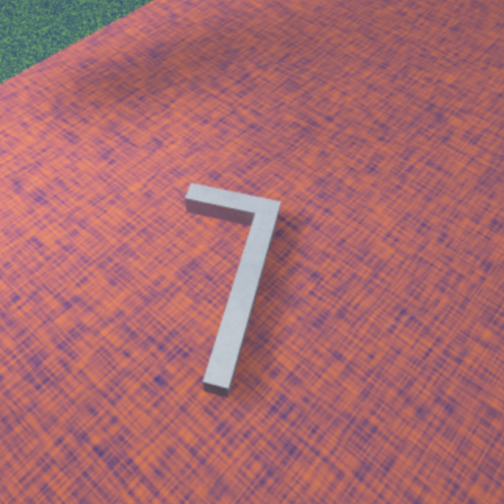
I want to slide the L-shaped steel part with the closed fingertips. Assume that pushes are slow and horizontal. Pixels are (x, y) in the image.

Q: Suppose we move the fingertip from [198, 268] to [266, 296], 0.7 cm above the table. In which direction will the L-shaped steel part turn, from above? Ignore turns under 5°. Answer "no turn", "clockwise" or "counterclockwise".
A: counterclockwise
